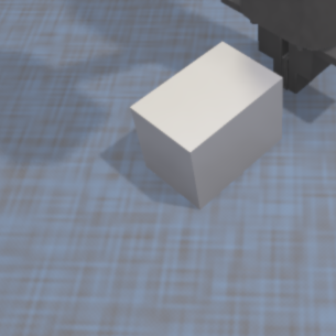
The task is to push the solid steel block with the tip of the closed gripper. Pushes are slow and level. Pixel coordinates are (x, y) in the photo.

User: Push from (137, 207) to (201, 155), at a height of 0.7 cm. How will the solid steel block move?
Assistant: It slides along with almost no turn.
